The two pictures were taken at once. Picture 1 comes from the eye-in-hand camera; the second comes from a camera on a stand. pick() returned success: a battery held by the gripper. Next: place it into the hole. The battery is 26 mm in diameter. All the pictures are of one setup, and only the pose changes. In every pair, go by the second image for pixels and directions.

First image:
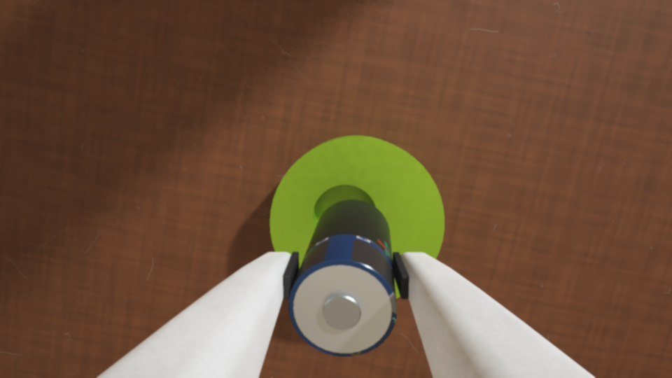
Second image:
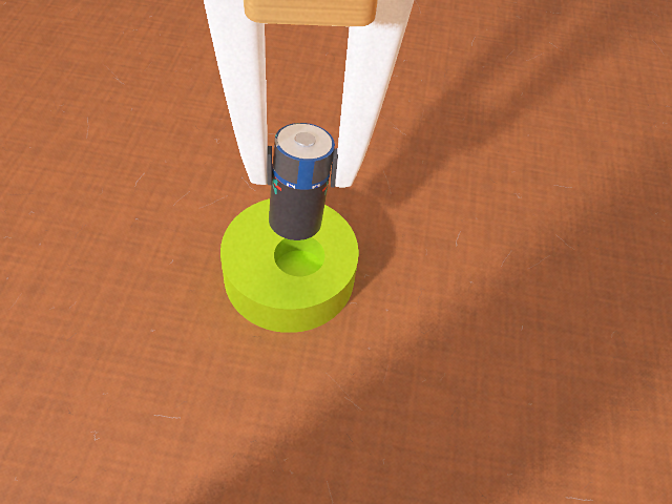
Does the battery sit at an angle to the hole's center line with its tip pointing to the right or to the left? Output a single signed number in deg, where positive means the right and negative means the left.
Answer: -4
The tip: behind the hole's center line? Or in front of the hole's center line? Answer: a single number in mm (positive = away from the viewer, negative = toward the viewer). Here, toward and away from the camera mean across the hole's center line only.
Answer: 0.0
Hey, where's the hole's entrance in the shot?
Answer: (299, 255)
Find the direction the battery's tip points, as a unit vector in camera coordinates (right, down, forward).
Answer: [-0.14, 0.66, 0.74]

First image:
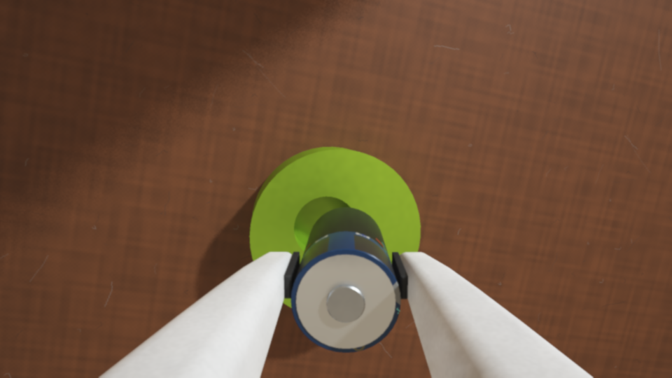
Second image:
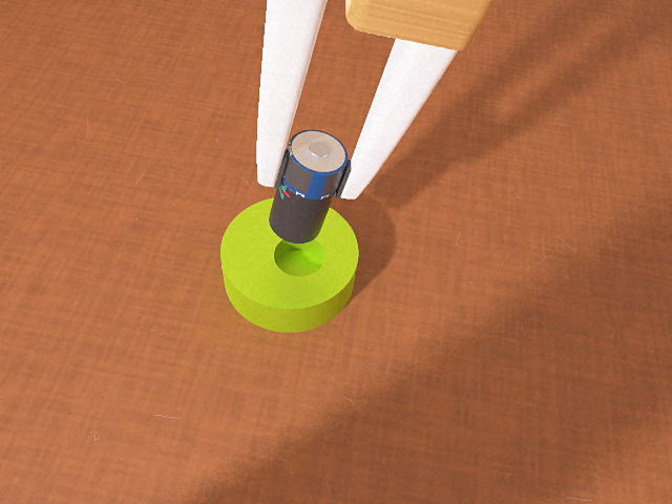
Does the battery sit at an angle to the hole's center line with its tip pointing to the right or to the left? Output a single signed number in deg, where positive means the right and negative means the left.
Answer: -11
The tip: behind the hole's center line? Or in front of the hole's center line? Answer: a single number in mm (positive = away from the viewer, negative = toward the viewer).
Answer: -1.5
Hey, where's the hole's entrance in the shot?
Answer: (299, 255)
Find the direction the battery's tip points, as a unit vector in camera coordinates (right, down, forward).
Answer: [-0.26, 0.57, 0.78]
